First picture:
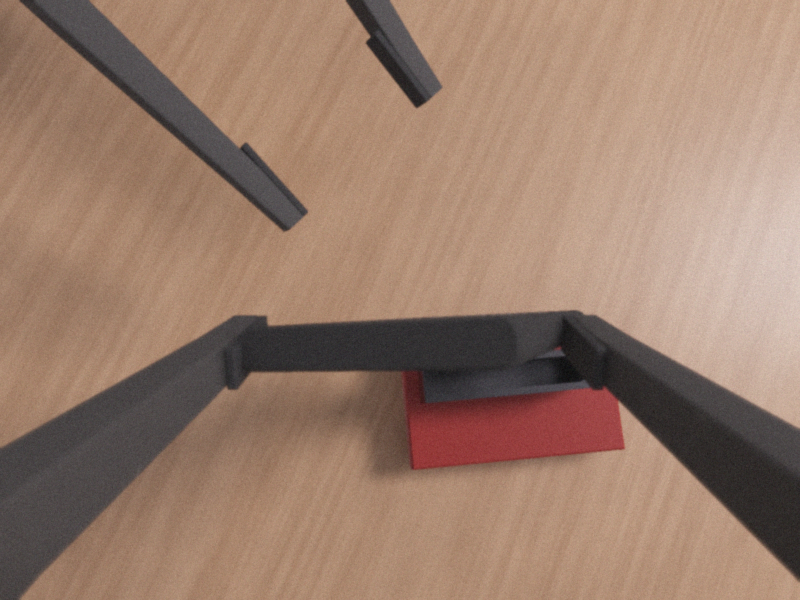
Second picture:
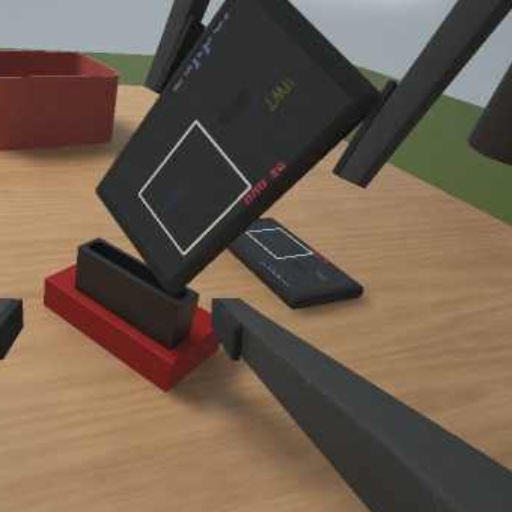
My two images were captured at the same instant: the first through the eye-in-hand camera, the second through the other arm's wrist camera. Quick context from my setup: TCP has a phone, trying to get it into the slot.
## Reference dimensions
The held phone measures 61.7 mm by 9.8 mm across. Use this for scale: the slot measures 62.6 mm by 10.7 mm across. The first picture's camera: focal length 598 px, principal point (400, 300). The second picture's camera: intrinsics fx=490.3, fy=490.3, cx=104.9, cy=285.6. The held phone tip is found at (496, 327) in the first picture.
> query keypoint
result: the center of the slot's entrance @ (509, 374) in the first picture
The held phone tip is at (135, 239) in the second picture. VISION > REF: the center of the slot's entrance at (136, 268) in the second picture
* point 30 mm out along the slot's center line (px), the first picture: (529, 370)
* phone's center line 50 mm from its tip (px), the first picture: (451, 334)
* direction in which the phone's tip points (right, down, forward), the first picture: [0.40, 0.01, 0.92]
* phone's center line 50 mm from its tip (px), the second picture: (205, 156)
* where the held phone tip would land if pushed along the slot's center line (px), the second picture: (128, 287)
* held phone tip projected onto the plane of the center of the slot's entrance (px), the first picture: (483, 336)

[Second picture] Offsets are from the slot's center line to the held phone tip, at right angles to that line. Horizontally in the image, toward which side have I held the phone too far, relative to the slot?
The left.

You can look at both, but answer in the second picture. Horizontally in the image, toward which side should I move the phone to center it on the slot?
The right.

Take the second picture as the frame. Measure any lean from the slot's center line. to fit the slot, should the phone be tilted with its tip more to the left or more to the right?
right

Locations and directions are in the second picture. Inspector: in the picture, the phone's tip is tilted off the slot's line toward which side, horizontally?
Left

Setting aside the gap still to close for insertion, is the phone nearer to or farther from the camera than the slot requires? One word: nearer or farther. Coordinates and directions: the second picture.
nearer

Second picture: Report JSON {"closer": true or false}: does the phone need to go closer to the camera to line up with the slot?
{"closer": false}

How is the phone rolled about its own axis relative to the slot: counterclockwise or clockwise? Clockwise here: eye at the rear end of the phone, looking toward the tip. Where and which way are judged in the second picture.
clockwise

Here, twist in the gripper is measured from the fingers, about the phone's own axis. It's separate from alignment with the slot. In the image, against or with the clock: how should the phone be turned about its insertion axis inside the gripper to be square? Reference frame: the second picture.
with the clock

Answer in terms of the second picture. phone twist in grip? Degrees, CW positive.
-3°

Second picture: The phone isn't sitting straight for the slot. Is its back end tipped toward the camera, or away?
Toward

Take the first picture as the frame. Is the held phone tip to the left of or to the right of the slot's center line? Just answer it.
left

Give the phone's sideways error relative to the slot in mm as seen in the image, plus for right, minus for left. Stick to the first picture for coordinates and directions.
-10.0 mm

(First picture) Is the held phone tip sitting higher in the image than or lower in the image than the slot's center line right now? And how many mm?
higher, 15.1 mm

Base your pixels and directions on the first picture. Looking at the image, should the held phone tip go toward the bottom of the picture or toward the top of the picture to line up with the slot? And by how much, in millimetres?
down, 15.1 mm
